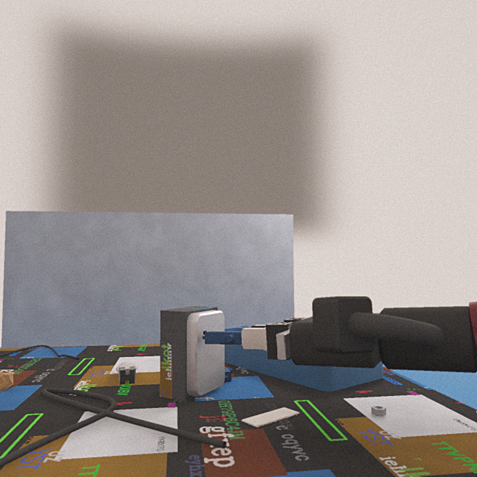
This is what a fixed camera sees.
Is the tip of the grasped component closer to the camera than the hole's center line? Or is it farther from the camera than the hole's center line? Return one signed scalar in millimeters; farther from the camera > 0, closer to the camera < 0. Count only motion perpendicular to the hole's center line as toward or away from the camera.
-4
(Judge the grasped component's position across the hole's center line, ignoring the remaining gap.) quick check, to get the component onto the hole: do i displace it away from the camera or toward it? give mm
away from the camera, 4 mm
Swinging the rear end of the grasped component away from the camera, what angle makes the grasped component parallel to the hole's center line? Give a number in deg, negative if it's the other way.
-1
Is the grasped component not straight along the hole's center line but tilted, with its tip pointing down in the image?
Yes
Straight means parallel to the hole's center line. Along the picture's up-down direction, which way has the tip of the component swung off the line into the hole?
Downward
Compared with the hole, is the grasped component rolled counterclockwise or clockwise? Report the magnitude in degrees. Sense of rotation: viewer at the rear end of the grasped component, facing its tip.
Can't tell exactly from this view: probably between 60° clockwise and 11° counterclockwise. I'd look again from closer, or from another side.
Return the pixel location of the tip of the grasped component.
(203, 337)
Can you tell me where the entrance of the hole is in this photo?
(204, 332)
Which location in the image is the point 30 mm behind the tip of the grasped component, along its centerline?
(233, 337)
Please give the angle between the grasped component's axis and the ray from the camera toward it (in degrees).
57°
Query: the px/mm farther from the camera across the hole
0.6
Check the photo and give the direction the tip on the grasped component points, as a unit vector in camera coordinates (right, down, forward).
[-0.88, 0.10, 0.46]
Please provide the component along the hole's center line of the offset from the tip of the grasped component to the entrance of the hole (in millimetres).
2 mm
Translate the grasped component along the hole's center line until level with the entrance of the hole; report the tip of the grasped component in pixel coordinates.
(201, 337)
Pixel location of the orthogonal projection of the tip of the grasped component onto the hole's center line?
(207, 332)
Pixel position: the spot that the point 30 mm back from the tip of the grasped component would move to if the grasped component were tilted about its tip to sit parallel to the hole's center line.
(233, 340)
